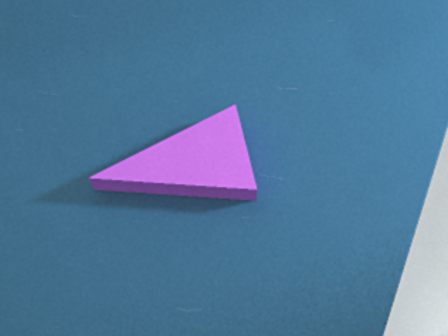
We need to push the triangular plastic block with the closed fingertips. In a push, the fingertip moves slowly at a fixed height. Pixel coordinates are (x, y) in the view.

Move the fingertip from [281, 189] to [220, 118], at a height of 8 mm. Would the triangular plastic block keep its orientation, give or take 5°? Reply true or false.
false
